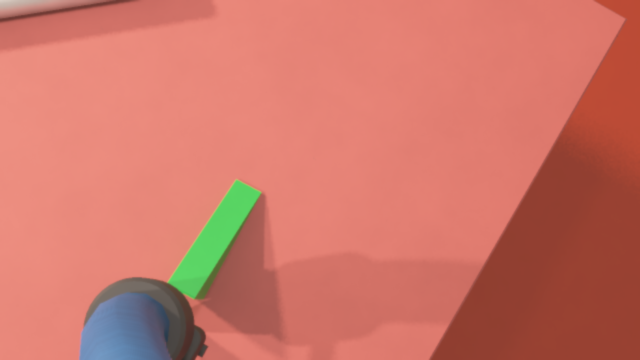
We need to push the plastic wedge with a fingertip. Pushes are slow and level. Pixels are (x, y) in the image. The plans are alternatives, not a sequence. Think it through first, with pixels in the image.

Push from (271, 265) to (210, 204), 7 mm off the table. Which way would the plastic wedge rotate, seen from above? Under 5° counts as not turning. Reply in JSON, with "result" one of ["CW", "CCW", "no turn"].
Center of mass: (208, 253)
Looking along the push, its line passes 30 mm right of the center of mass.
Pushing on the right turns it counterclockwise.
Answer: {"result": "CCW"}

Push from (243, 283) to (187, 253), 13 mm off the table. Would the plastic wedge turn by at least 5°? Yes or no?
Center of mass: (208, 253)
Looking along the push, its line passes 9 mm left of the center of mass.
Pushing on the left turns it clockwise.
Answer: Yes

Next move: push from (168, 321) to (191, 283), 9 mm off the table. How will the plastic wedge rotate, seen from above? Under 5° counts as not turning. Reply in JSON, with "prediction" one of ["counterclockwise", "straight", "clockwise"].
Center of mass: (208, 253)
The line of the push goes through the center of mass.
That leaves almost no lever to turn it.
Answer: {"prediction": "straight"}

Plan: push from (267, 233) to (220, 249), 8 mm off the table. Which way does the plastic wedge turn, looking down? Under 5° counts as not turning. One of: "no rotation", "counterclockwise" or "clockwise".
Center of mass: (208, 253)
Looking along the push, its line passes 1 mm right of the center of mass.
The fingertip meets that side 47° from head-on, so it slides along it, and the force ends up right of the center of mass.
That turns it counterclockwise.
Answer: counterclockwise

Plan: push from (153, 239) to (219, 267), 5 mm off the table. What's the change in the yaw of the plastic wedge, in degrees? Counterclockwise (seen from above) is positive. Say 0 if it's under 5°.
Center of mass: (208, 253)
Looking along the push, its line passes 8 mm right of the center of mass.
Pushing on the right turns it counterclockwise.
Answer: 26

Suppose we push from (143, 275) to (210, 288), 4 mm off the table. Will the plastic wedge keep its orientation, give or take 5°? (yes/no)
Center of mass: (208, 253)
Looking along the push, its line passes 29 mm right of the center of mass.
Pushing on the right turns it counterclockwise.
Answer: no
